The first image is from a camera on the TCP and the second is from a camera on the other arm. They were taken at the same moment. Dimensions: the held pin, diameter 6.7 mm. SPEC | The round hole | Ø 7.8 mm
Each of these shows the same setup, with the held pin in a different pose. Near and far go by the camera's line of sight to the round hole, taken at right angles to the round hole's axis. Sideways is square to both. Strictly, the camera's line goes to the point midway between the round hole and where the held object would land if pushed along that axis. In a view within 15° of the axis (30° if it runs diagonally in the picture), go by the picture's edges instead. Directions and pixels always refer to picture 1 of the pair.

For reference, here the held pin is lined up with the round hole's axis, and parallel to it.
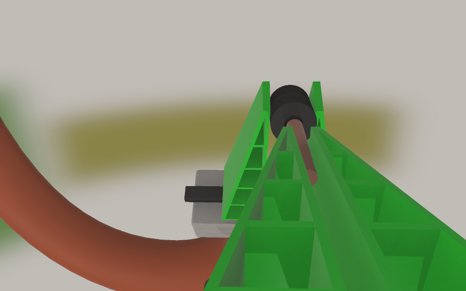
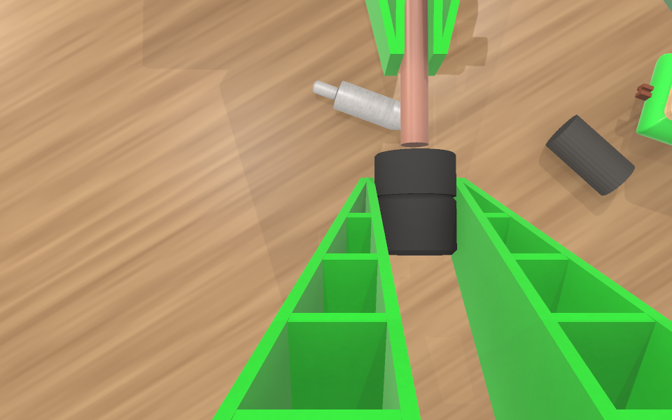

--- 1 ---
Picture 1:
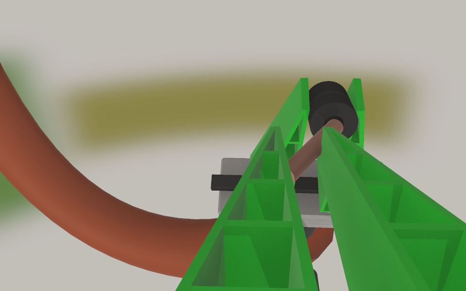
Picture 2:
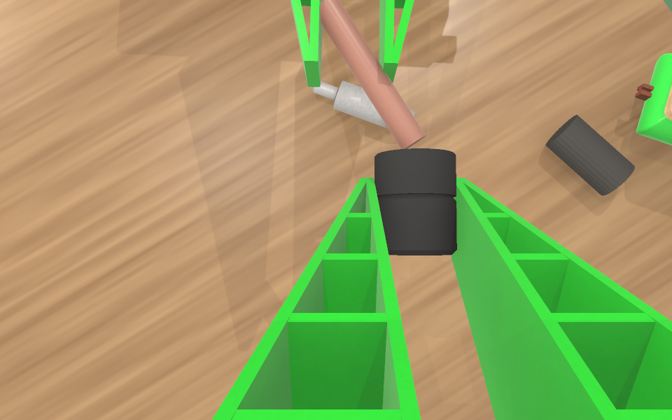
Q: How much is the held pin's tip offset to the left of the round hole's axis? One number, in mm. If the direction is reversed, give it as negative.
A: -0.2

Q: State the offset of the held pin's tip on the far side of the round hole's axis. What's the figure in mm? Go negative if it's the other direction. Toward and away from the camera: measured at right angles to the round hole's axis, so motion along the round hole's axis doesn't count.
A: -0.5
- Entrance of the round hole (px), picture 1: (334, 124)

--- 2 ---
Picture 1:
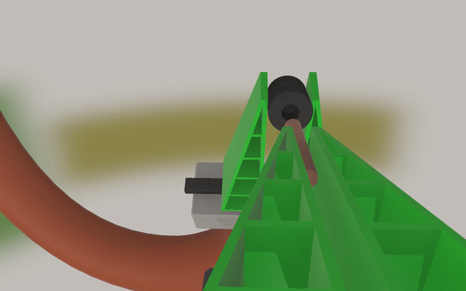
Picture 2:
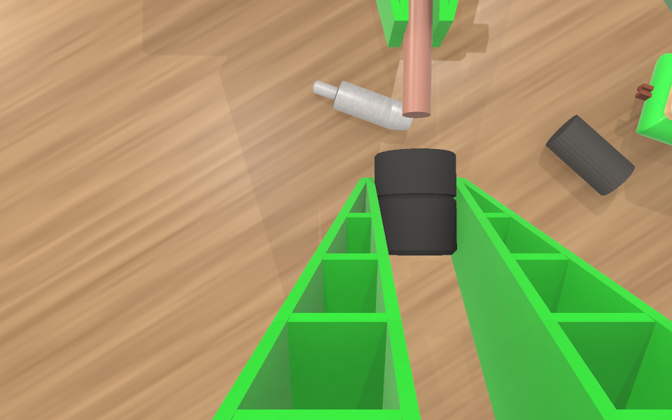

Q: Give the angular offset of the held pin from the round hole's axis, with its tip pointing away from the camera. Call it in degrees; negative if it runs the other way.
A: -0.9

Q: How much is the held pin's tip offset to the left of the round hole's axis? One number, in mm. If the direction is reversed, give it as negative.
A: 0.5

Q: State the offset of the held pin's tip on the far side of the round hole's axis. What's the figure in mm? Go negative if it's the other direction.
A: 2.2
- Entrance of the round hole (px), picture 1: (290, 112)

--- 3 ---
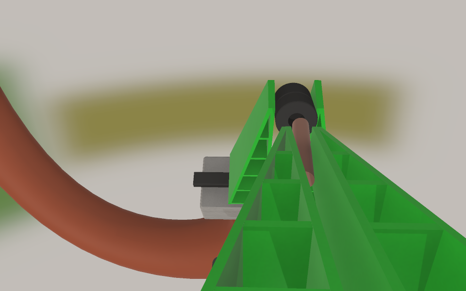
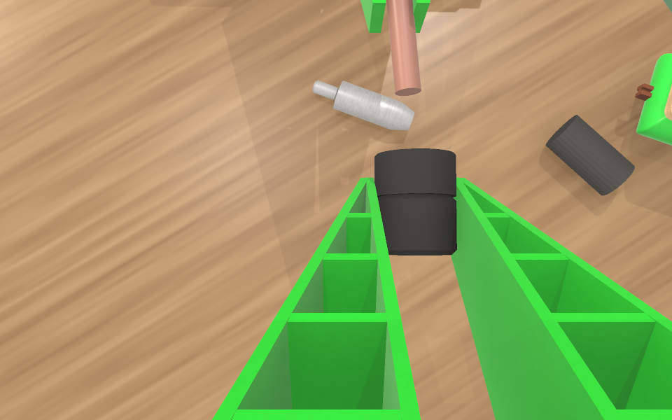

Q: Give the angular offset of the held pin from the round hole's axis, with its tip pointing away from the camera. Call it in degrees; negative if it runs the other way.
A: 2.7

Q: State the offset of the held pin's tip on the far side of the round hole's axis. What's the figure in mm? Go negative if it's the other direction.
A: -6.6
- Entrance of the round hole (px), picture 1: (296, 120)

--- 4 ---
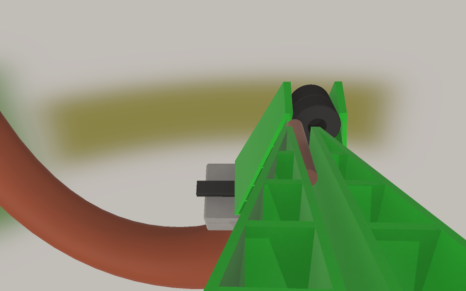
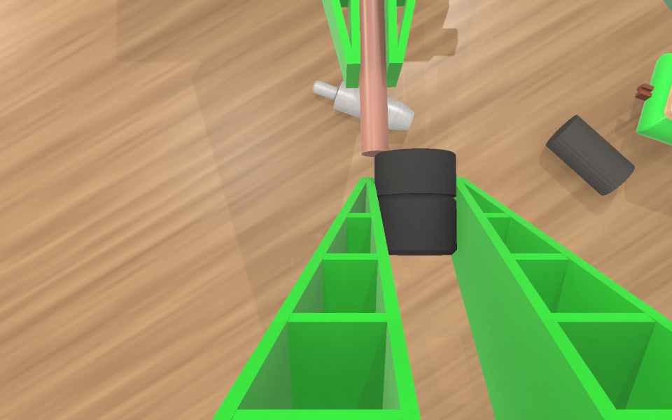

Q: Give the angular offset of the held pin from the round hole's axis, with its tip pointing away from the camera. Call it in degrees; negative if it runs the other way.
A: 3.5

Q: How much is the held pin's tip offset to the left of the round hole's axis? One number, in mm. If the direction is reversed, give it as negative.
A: 8.8

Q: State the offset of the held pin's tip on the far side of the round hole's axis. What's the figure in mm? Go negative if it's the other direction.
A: -3.5
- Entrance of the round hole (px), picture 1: (317, 126)

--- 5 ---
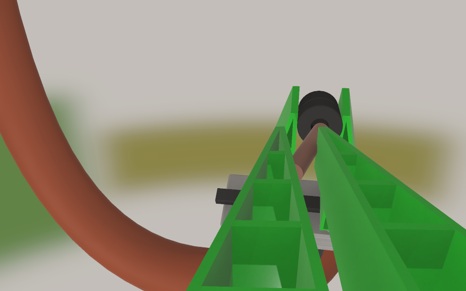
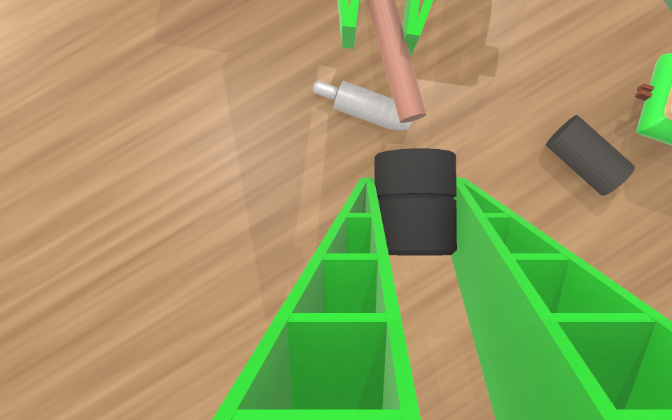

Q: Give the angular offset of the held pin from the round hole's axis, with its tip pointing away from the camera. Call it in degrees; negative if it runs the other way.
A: 3.0

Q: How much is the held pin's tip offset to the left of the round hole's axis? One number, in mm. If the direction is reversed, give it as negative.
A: -0.3

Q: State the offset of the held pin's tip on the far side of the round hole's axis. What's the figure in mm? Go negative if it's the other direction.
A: -2.0
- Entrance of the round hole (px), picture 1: (319, 126)
